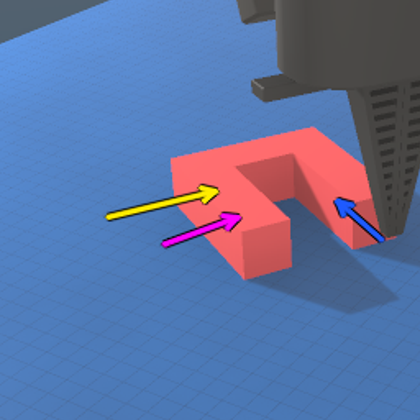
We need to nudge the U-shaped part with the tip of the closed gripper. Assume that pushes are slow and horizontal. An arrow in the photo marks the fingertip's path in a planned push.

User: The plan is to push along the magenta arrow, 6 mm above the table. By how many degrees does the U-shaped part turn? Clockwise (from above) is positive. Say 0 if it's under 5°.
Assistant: 0
